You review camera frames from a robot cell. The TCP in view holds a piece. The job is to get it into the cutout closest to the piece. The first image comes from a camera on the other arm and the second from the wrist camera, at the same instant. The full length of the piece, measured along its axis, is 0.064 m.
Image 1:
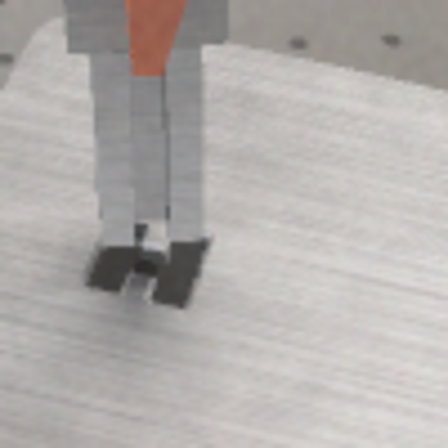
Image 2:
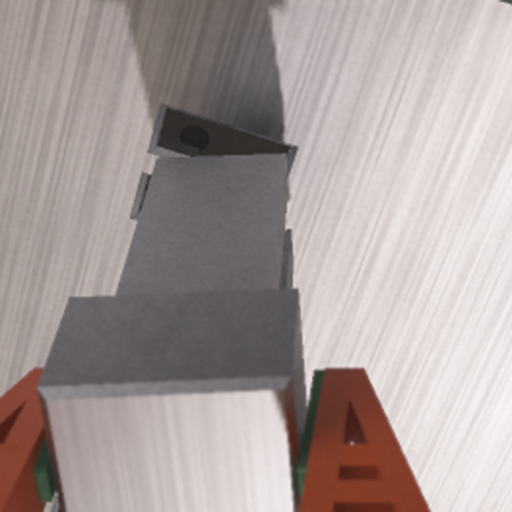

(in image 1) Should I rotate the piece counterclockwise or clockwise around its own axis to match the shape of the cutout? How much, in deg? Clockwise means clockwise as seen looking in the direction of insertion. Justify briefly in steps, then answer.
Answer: Across its tip, its midline runs from (99, 215) to (198, 207)
Matched to the cutout, that would run from (101, 204) to (196, 218)
So it's rolled about 20° counterclockwise
Answer: 20° clockwise
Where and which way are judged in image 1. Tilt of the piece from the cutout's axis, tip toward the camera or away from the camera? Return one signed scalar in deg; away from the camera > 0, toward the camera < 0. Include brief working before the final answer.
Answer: If it were straight, the piece would be seen about 46° from end-on
It's seen about 50° from end-on
Its back end leans 50 - 46 = 4° away from the camera, so its tip points toward the camera
Answer: -4
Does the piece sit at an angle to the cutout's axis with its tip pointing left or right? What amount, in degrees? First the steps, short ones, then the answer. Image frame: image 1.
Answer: Tip at (148, 211)
20 mm back along its center line: (145, 125)
If it were straight, that would be at (153, 130)
The difference has a component of 8.6 px left
At about 5.64 px/mm, that's 8.6 / 5.64 = 1.5 mm
Its back end leans asin(1.5 / 20) = 4° that way, so its tip points right
Answer: 4° right
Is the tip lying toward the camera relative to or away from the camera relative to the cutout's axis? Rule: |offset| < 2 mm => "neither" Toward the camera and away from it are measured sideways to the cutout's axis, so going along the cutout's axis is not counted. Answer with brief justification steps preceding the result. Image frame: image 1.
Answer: Image 1: tip at (148, 211), cutout at (148, 258)
Image 2: tip at (227, 212), cutout at (212, 183)
Let g be the gap along the axis, d the offset away from image 1's camera, and s the offset to the right in image 1
s ≈ -0.5 mm
In image 1 it looks 8.8 mm out along the axis: 0.7 g + 0.72 d = 8.8
In image 2 it looks 3.3 mm across the axis (right is positive): 0.97 d + 0.23 s = 3.3
Solving: g = 9.0 mm, d = 3.5 mm
Answer: Away
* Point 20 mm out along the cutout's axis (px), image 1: (153, 181)
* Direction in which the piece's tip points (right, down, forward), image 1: [0.01, 0.69, 0.73]
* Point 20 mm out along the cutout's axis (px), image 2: (190, 253)
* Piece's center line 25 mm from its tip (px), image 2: (211, 299)
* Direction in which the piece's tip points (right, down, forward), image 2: [-0.07, -0.48, 0.87]
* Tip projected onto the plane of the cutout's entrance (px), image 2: (235, 182)
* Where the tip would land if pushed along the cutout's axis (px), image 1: (146, 245)
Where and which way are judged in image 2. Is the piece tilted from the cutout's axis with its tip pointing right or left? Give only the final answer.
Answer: Left
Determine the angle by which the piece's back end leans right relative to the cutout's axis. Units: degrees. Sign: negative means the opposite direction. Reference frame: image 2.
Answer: 3
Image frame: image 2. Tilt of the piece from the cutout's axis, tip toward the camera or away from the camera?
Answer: Away
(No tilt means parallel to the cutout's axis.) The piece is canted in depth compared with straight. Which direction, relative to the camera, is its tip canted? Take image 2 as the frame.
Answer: Away from the camera
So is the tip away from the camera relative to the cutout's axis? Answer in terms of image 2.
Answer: No
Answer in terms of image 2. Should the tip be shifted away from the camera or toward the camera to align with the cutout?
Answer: Away
